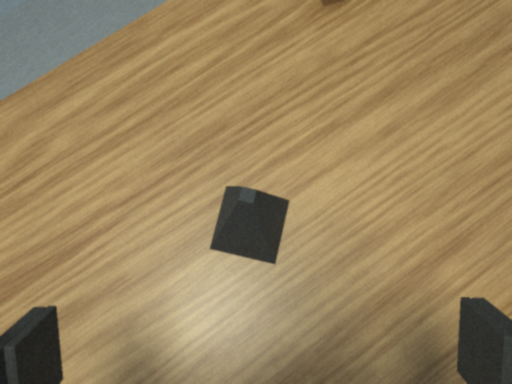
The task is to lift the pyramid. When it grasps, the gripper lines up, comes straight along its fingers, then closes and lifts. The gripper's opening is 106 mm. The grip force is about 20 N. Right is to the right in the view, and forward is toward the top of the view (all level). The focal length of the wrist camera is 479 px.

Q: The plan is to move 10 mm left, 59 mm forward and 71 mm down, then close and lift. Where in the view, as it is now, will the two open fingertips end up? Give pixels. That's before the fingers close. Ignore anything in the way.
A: (116, 198) and (355, 193)

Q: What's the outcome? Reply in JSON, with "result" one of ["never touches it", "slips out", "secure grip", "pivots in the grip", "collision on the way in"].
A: {"result": "secure grip"}
